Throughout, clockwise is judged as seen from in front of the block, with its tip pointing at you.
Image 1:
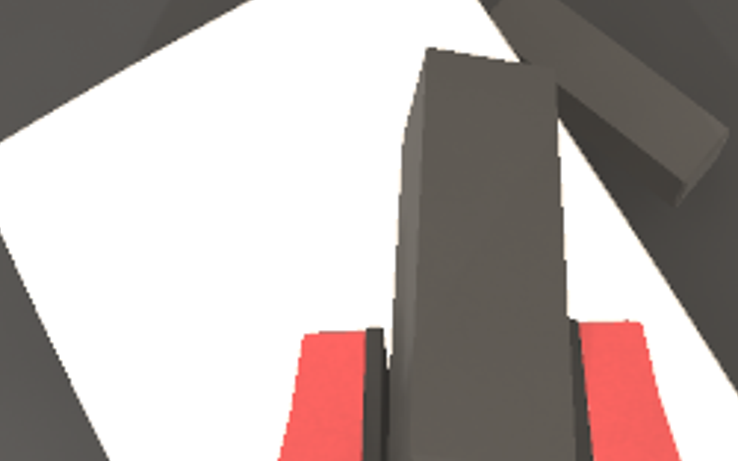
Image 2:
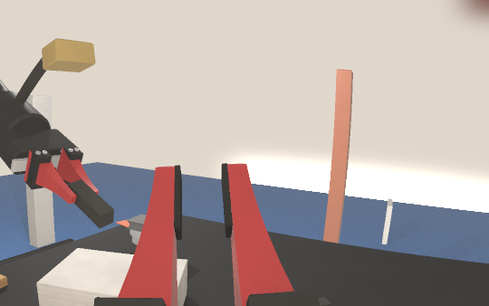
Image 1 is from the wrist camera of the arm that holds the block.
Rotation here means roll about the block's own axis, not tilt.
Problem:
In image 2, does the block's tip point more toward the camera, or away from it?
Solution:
Toward
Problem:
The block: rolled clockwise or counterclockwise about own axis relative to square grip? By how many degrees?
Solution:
14 degrees counterclockwise
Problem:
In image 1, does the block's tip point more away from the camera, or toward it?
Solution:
Away
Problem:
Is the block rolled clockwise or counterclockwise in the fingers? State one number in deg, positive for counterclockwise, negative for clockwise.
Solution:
14
